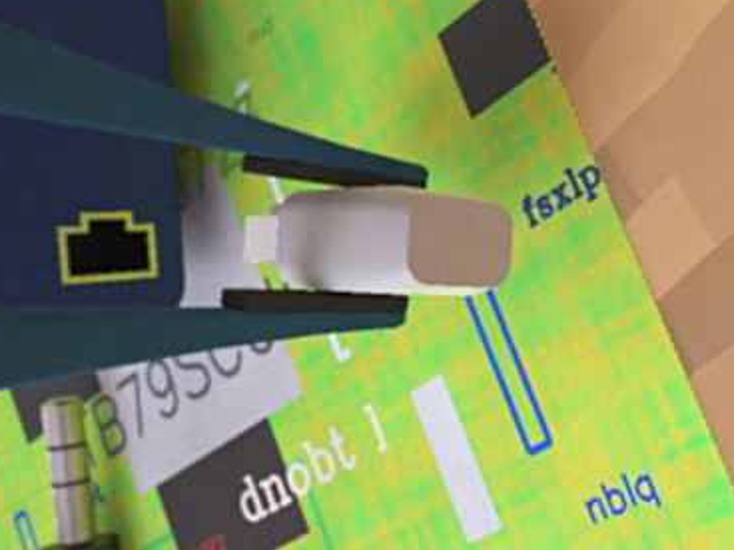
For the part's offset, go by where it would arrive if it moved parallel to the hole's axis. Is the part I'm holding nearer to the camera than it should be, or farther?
It's farther than it should be.
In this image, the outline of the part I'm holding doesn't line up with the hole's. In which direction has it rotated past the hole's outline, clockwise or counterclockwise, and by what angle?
Clockwise, 7°.
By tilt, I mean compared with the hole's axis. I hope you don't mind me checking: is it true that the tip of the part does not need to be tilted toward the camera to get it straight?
No
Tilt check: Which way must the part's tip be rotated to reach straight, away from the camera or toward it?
The tip must be rotated 7° toward the camera.
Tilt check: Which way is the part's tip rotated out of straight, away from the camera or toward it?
The tip is rotated 7° away from the camera.
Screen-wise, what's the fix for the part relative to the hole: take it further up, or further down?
Take it further down on the screen.
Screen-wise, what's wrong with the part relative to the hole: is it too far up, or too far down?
It's too far up on the screen.
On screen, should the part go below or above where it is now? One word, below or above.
below
